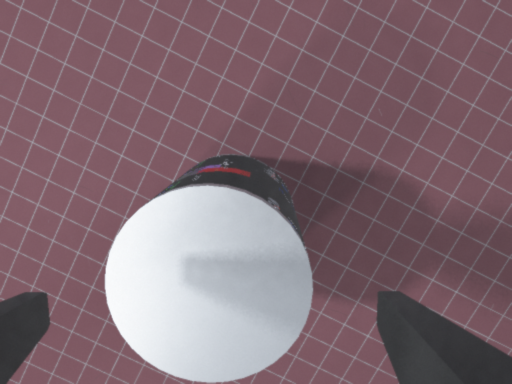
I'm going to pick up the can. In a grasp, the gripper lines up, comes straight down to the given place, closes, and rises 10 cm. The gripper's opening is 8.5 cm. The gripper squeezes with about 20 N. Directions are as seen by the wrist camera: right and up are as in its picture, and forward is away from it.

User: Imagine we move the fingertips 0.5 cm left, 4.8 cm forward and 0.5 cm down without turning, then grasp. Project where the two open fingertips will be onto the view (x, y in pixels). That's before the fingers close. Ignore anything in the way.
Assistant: (94, 289) and (326, 288)

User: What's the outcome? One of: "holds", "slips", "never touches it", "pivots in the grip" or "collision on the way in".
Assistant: holds
